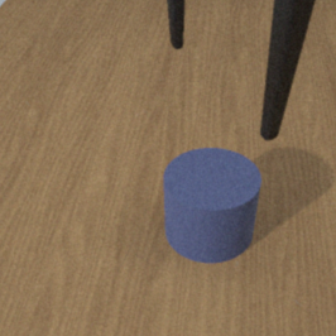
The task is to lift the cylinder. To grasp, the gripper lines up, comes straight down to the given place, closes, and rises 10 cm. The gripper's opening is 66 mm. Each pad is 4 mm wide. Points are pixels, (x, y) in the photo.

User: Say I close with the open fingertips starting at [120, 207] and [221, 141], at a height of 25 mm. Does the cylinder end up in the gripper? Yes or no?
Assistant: No
